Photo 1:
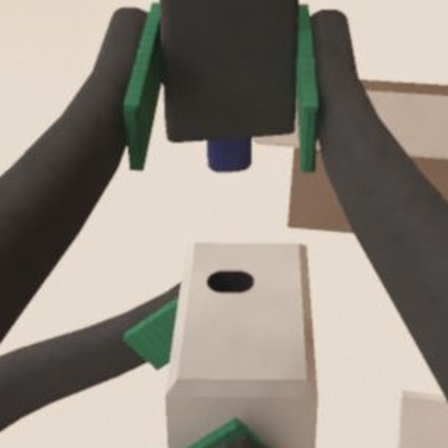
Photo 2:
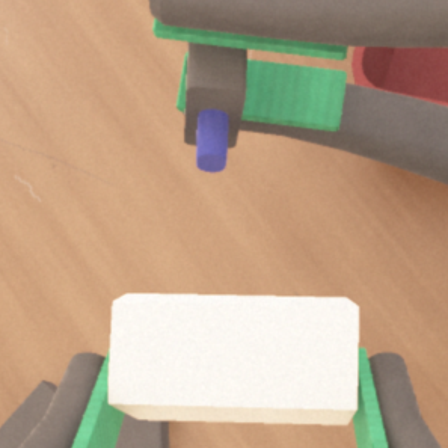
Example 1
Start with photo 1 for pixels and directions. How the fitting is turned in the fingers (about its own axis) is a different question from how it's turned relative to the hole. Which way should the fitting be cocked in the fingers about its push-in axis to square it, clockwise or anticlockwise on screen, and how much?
clockwise, 10°

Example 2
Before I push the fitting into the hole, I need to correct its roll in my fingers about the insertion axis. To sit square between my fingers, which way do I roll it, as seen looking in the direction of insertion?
Clockwise

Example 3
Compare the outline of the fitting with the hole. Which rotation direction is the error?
Counterclockwise
